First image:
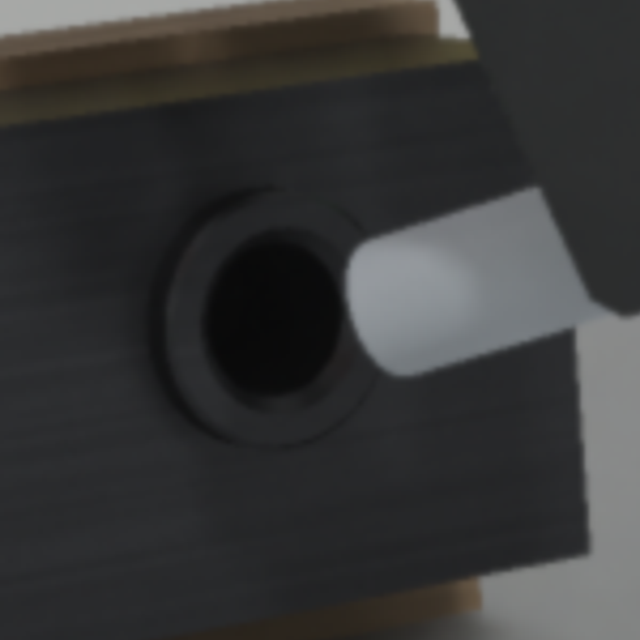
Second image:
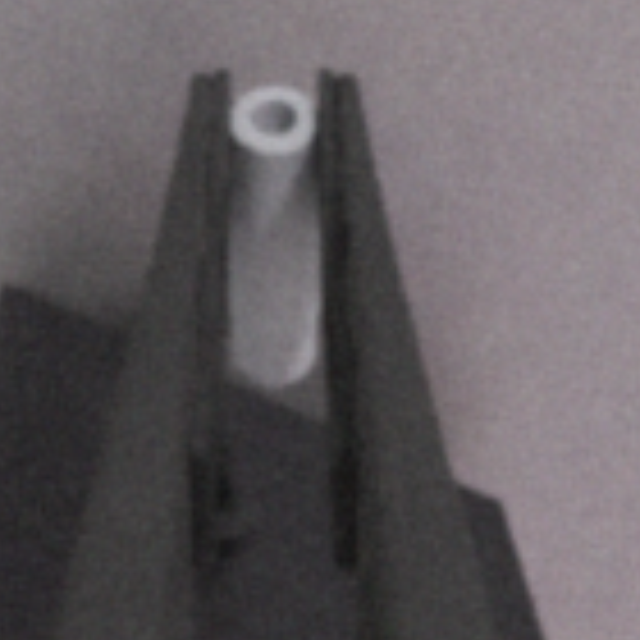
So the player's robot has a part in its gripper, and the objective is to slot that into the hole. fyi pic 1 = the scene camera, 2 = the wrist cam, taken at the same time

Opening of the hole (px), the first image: [283, 321]
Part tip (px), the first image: [390, 308]
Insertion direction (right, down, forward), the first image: [-0.48, -0.04, 0.88]
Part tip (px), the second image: [274, 346]
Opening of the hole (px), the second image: [193, 462]
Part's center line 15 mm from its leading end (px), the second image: [274, 233]
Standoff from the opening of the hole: 16.3 mm
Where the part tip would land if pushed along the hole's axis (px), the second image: [205, 487]
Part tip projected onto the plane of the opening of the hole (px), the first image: [261, 283]

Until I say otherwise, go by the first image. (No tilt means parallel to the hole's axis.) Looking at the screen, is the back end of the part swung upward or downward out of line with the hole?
upward

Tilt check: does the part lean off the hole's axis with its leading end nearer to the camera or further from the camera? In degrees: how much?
Nearer, 22°

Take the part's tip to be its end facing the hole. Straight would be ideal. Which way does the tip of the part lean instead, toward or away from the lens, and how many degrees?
Toward the lens, 22°

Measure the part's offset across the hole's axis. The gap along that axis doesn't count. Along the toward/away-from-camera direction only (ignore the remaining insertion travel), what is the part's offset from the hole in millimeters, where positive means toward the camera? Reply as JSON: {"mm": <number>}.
{"mm": 2.2}

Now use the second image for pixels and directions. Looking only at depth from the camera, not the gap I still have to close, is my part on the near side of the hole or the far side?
It's on the near side.
